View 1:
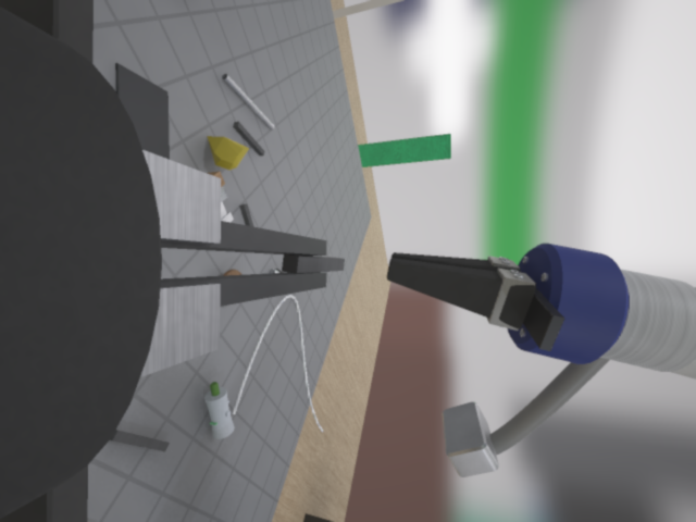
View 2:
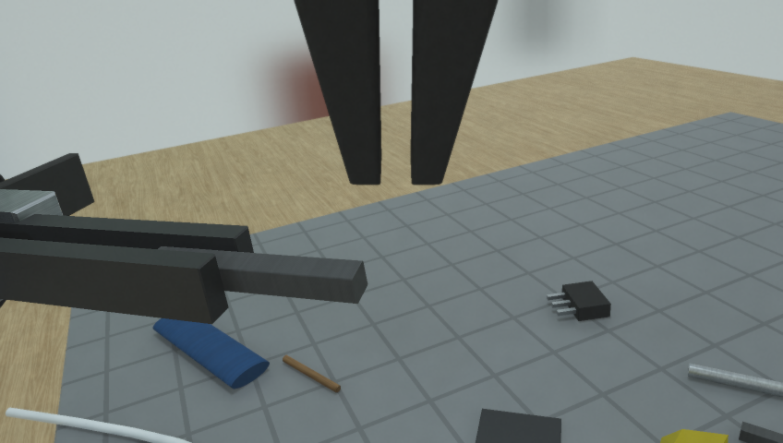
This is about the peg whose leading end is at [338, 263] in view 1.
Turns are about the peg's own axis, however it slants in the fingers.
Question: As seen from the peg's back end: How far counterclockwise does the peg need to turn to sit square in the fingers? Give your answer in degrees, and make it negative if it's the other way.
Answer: +7
